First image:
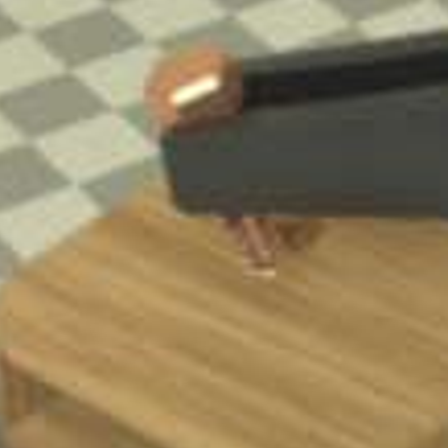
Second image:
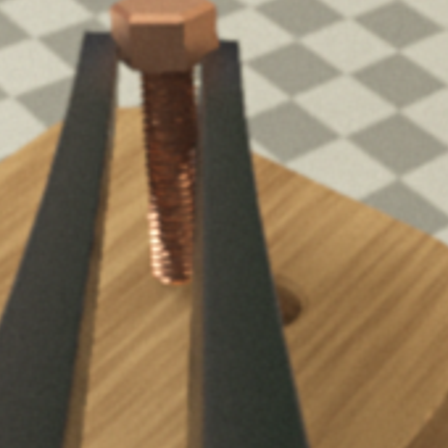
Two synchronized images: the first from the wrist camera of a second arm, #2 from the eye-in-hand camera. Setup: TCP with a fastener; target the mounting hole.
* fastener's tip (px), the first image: (267, 262)
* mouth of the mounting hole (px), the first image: (290, 230)
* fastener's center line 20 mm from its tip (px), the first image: (213, 137)
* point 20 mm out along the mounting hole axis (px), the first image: (282, 92)
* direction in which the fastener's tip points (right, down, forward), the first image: [0.25, 0.76, 0.60]
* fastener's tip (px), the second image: (179, 271)
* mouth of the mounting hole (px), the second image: (268, 300)
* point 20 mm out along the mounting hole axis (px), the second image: (289, 153)
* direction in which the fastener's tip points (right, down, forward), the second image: [0.09, 0.95, 0.28]
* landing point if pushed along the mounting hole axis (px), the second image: (178, 285)
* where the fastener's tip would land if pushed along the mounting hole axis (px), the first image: (267, 276)
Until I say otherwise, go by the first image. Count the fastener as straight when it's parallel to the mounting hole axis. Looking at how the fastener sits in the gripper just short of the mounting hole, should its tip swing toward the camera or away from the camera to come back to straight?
Its tip should swing 5° toward the camera.
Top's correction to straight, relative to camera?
5° away from the camera.
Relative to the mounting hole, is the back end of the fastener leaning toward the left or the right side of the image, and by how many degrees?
Toward the left side, 15 degrees
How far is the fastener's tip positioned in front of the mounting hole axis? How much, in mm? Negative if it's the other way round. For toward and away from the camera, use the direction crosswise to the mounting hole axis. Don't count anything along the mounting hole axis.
9.3
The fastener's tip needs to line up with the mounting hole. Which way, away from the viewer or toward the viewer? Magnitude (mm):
9.3 mm away
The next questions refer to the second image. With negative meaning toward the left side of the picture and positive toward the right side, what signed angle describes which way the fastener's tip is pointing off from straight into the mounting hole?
+8°
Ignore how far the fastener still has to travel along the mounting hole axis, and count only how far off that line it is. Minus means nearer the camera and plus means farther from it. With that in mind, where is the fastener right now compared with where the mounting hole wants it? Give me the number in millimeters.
+0.7 mm
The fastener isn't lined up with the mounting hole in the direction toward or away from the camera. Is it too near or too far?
Too far
